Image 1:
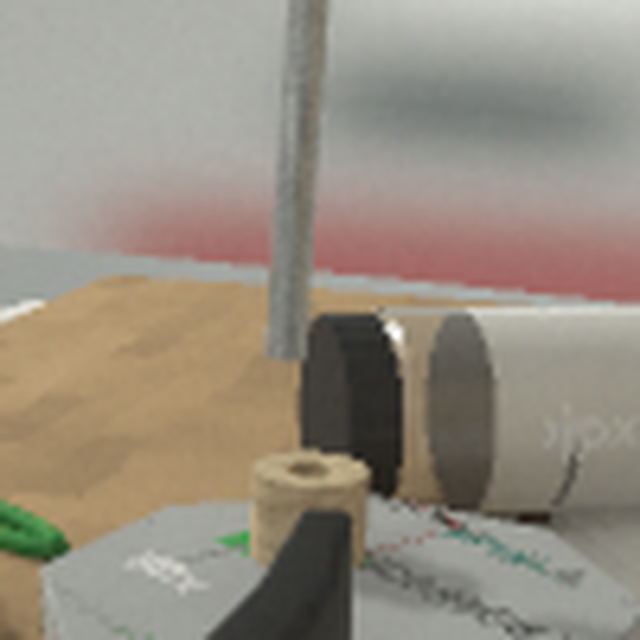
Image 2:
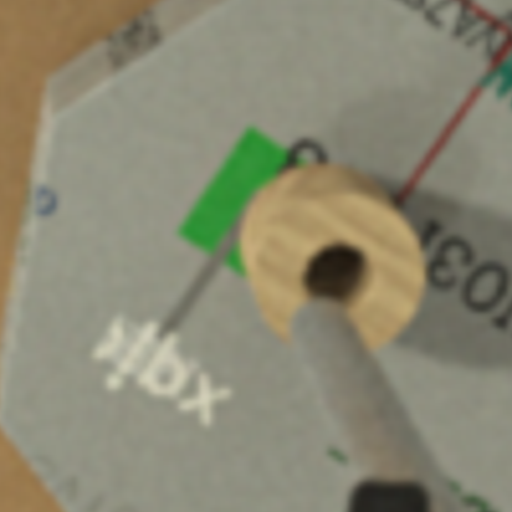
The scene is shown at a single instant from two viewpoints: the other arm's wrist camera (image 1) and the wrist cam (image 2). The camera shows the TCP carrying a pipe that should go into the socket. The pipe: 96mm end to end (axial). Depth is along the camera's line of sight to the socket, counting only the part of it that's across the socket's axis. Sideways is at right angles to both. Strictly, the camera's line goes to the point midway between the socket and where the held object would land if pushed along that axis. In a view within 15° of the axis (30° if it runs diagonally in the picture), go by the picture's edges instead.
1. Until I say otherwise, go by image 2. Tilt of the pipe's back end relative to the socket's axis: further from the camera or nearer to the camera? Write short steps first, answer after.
If it were straight, the pipe would be seen about 20° from end-on
It's seen about 17° from end-on
Its back end leans 20 - 17 = 3° nearer to the camera, so its tip points further from the camera
Answer: nearer
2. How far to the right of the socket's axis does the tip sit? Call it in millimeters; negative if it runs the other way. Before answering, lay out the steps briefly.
Tip at (320, 329), socket at (339, 277)
Gap along the axis ≈ 17.8 mm
Pushed straight in, it lands at (298, 278)
Its miss has a component of 38.1 px to the left
Scale that way ≈ 9.18 px/mm
Offset = 38.1 / 9.18 = 4.2 mm
Answer: -4.2
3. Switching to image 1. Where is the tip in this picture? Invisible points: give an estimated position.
(286, 356)
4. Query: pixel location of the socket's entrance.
(310, 468)
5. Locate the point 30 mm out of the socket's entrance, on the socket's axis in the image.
(317, 282)
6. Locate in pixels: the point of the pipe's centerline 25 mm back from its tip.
(295, 197)
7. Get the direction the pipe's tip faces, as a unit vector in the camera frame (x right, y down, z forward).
[-0.08, 0.97, 0.23]
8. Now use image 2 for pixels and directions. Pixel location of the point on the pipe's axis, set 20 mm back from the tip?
(351, 386)
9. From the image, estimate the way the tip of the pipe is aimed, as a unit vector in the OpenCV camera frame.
[-0.13, -0.28, 0.95]
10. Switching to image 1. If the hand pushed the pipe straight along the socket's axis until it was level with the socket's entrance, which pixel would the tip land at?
(283, 465)
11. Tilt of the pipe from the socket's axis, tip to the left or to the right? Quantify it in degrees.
1° left
